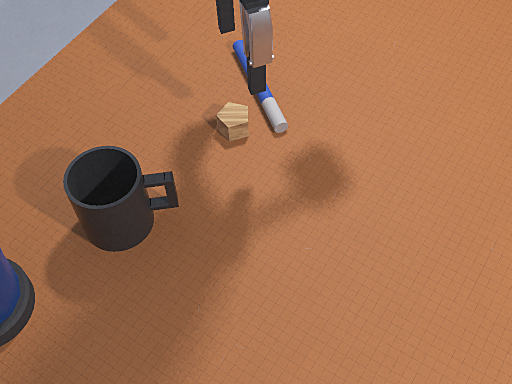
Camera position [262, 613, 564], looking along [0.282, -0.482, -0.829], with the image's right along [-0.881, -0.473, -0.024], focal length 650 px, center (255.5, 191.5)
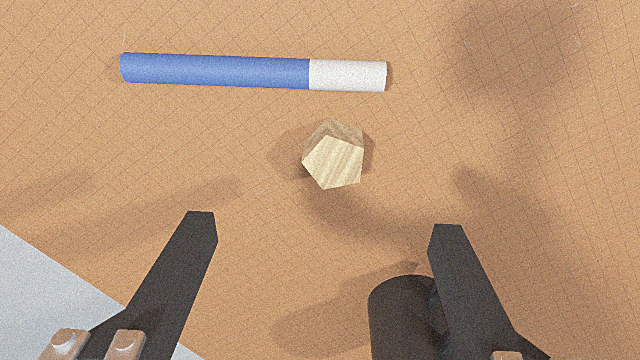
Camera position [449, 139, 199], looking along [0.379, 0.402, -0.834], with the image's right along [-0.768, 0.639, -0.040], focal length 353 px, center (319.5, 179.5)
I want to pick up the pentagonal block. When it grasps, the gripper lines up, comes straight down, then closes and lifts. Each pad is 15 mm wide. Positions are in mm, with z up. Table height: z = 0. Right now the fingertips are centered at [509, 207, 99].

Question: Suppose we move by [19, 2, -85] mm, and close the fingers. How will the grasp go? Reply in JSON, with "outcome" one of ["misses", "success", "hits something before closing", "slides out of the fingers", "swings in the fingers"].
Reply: {"outcome": "success"}

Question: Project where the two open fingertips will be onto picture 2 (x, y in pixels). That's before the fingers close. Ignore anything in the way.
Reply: [238, 150] and [373, 157]

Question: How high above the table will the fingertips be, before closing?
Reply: 14 mm
